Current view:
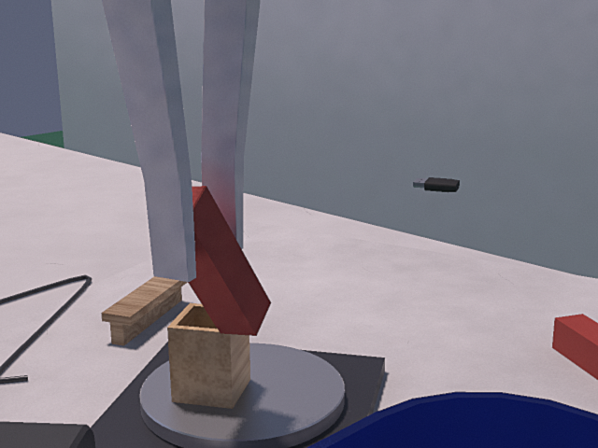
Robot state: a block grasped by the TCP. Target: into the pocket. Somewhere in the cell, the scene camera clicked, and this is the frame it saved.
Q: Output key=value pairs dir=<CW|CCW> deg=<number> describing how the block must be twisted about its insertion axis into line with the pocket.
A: dir=CCW deg=12

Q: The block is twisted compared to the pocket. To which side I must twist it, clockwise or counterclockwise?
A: Counterclockwise

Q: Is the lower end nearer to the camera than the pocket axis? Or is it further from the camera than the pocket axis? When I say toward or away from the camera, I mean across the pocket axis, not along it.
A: Nearer

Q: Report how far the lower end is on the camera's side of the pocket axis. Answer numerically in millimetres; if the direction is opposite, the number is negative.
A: 13

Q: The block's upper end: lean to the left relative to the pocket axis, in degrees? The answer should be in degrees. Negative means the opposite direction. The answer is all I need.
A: 21

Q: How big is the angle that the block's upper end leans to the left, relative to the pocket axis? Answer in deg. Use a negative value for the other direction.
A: 21

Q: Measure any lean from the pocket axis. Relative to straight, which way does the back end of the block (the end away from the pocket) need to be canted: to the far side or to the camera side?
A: Far side
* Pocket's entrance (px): (209, 317)
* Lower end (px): (246, 318)
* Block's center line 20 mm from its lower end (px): (223, 280)
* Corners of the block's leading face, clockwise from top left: (236, 301), (271, 303), (257, 336), (220, 334)
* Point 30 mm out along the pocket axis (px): (205, 236)
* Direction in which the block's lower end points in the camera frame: [0.33, 0.70, 0.63]
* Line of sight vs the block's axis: 47°
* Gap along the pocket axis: 4 mm
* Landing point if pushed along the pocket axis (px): (246, 330)
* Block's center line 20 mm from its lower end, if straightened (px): (244, 263)
